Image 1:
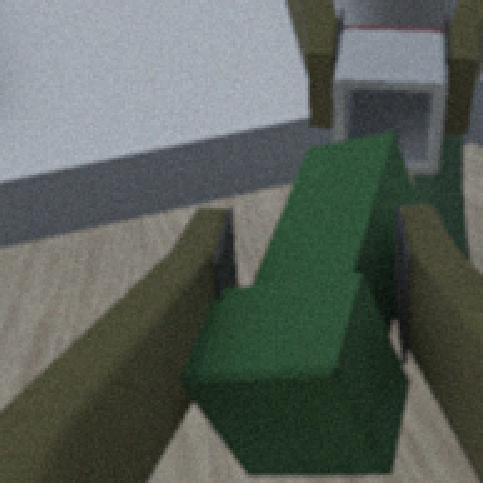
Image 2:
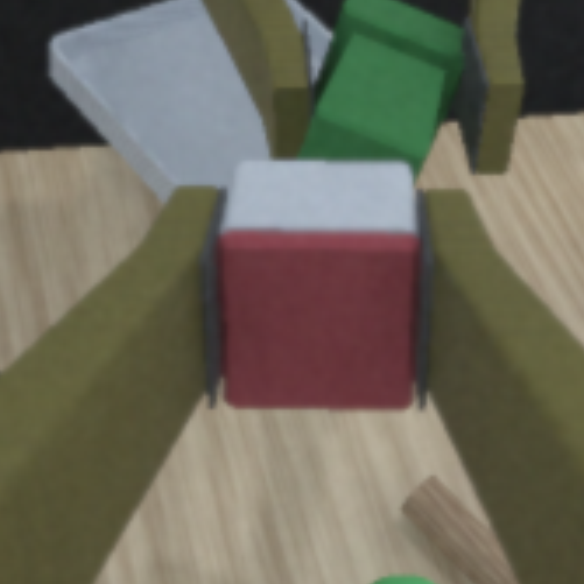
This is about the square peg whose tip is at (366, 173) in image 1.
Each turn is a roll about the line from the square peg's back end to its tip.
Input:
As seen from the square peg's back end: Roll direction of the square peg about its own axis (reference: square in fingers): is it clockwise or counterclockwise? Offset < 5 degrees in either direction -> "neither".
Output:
Counterclockwise

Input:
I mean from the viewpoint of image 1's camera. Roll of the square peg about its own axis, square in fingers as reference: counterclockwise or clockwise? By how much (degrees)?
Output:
20 degrees counterclockwise

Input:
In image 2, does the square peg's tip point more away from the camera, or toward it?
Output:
Toward
